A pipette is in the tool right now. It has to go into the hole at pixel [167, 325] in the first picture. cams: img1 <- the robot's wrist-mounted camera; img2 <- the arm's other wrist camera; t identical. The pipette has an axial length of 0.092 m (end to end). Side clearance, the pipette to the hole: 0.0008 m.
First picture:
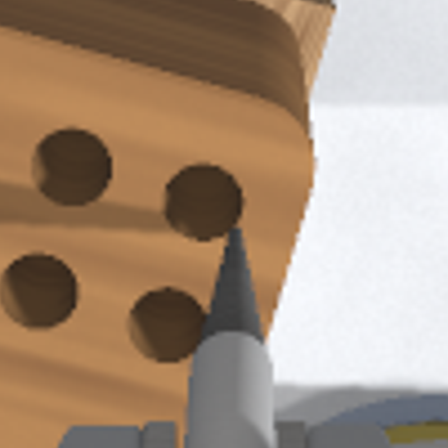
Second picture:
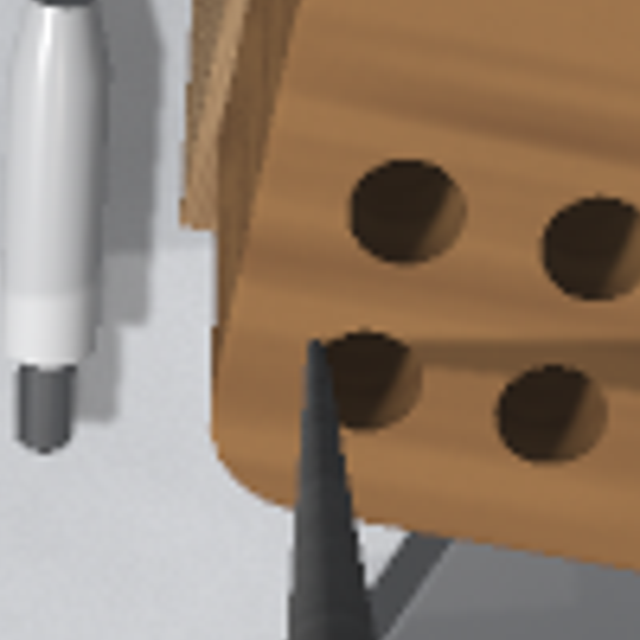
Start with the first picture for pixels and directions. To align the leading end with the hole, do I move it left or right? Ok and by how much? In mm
left, 5.7 mm
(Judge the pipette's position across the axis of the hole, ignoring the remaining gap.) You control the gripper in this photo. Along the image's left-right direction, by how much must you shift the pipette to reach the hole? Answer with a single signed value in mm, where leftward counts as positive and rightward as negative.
+5.7 mm
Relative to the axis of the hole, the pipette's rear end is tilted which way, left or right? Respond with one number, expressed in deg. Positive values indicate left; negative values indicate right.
1
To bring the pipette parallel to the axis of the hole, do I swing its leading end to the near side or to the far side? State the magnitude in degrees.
near side, 2°
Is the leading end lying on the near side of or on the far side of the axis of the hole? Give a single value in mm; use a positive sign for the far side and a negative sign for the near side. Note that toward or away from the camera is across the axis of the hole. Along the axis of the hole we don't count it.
-8.8
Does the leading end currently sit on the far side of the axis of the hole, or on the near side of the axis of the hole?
near side
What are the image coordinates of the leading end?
(235, 232)
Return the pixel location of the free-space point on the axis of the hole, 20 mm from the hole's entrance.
(162, 405)
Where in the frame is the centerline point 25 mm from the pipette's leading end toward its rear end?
(233, 315)
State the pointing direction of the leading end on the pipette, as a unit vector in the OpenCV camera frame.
[-0.04, -0.28, 0.96]
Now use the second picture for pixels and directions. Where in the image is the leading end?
(315, 347)
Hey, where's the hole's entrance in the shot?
(407, 212)
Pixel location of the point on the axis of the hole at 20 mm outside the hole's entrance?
(421, 373)
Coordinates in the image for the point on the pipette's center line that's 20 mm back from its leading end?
(325, 527)
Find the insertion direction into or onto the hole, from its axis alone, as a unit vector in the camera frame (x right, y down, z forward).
[0.02, -0.63, 0.77]
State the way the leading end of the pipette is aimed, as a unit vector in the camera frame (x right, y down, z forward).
[0.01, -0.65, 0.76]
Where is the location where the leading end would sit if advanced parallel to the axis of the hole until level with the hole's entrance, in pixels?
(315, 346)
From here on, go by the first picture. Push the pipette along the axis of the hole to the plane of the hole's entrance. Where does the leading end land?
(235, 231)
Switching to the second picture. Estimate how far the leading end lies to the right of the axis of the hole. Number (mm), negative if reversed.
-5.9
